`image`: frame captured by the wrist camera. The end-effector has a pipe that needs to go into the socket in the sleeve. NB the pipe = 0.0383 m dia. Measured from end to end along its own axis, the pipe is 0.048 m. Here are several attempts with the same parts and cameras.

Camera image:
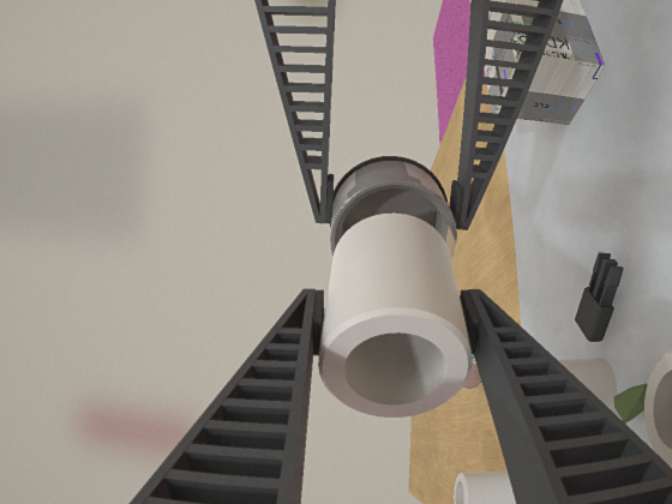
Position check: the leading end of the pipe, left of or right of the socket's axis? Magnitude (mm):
Left, 2.4 mm
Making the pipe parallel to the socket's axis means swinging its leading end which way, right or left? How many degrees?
Left, 3.8°
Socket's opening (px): [394, 241]
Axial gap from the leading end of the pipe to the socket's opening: 18.9 mm

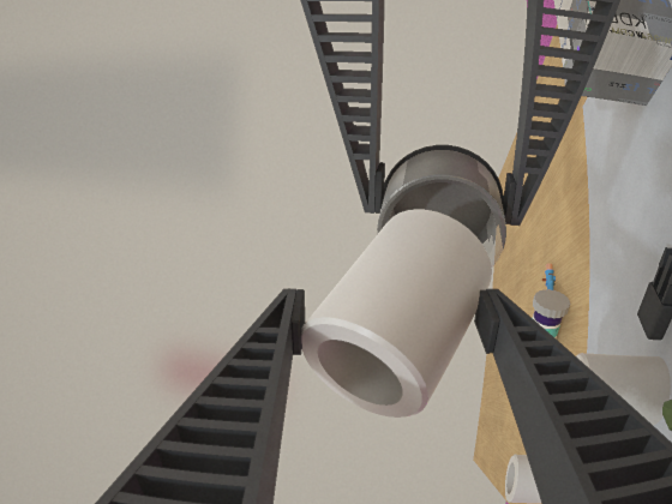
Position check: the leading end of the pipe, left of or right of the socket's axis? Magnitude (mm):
Left, 2.0 mm
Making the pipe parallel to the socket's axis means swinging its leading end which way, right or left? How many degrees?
Left, 21.2°
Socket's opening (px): [441, 235]
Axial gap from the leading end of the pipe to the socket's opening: 19.4 mm

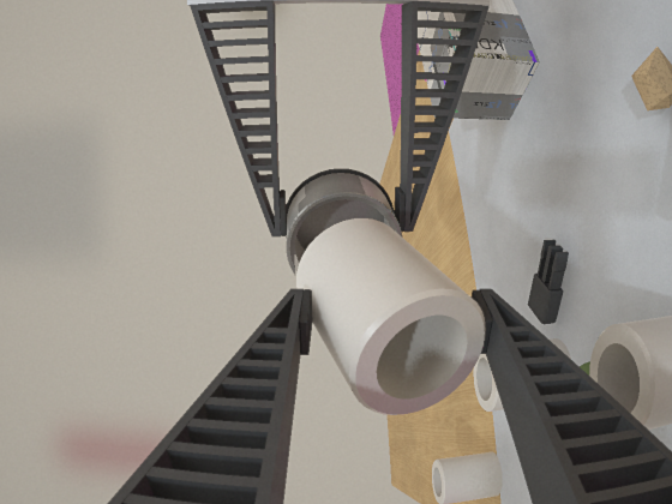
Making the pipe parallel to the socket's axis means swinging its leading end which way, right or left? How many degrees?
Right, 14.4°
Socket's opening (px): [345, 248]
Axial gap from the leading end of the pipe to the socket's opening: 34.1 mm
